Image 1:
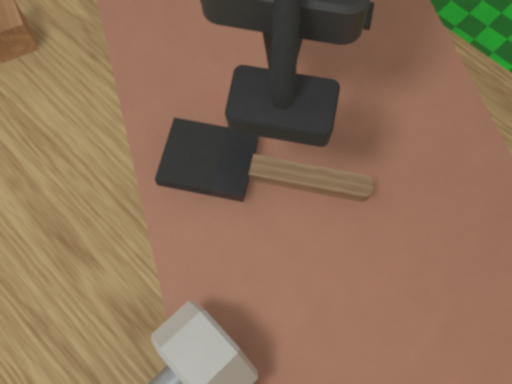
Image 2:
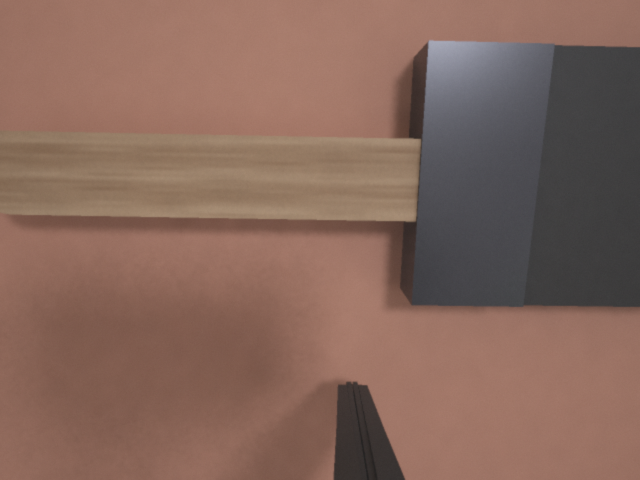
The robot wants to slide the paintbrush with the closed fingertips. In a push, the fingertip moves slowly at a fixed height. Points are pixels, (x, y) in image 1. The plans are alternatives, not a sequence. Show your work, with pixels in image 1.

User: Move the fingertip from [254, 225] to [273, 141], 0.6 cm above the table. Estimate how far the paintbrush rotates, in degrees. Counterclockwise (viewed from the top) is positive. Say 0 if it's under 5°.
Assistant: Center of mass: [243, 165]
Looking along the push, its line passes 1.9 cm right of the center of mass.
Pushing on the right turns it counterclockwise.
Answer: 30

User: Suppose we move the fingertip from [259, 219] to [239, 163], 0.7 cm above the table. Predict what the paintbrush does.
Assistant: Center of mass: [243, 165]
Looking along the push, its line passes 0.2 cm left of the center of mass.
That leaves almost no lever to turn it.
Answer: It slides along with almost no turn.

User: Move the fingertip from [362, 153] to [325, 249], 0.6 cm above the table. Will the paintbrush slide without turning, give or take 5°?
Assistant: Center of mass: [243, 165]
Looking along the push, its line passes 8.4 cm left of the center of mass.
Pushing on the left turns it clockwise.
Answer: No.
